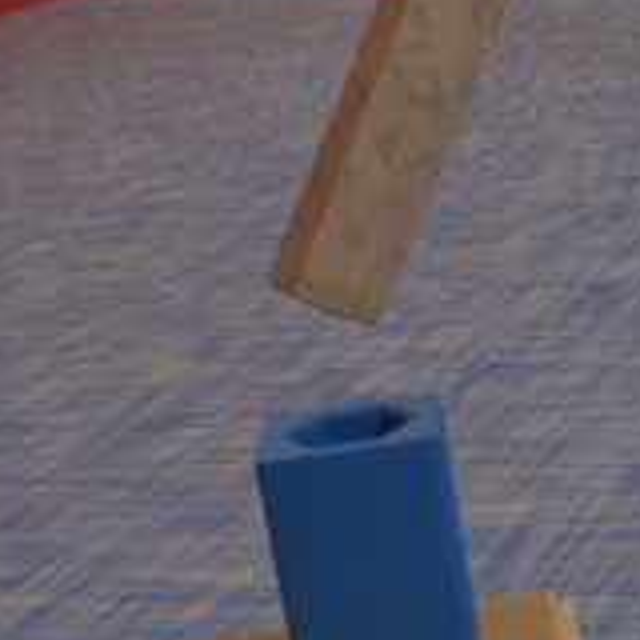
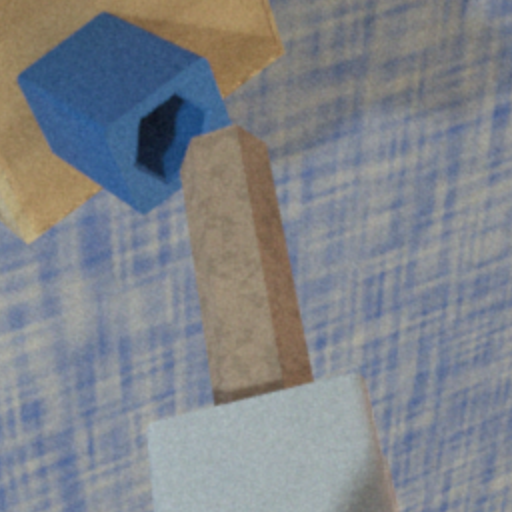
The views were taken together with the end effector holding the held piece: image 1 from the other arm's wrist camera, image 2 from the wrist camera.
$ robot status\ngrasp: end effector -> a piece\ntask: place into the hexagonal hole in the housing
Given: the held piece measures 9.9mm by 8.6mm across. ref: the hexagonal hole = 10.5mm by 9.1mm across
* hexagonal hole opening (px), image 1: [349, 426]
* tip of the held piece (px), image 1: [322, 305]
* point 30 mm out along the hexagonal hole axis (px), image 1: [285, 76]
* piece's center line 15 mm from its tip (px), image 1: [389, 136]
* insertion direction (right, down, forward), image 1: [0.13, 0.95, 0.29]
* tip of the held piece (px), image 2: [222, 155]
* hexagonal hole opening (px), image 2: [172, 138]
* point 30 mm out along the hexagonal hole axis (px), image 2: [328, 228]
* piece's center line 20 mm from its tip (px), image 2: [245, 291]
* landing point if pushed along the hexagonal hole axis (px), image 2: [170, 126]
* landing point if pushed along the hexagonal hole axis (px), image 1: [345, 432]

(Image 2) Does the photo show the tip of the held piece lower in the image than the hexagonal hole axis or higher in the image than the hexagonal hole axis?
higher

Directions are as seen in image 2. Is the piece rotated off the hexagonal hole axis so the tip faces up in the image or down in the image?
up

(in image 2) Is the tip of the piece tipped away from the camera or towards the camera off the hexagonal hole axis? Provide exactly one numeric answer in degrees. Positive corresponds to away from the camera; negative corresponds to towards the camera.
+7

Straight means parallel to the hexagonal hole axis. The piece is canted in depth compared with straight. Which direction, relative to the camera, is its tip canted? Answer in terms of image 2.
Away from the camera

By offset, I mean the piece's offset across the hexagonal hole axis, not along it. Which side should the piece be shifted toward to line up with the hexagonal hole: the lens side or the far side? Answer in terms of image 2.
the far side

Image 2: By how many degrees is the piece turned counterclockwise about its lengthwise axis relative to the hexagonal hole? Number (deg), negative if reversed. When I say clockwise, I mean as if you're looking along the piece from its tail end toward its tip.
0

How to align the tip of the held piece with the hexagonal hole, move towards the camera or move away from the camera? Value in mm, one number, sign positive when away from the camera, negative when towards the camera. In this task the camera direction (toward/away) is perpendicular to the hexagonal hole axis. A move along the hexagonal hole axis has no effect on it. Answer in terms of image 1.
+2

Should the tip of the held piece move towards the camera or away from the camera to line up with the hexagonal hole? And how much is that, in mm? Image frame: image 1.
2 mm away
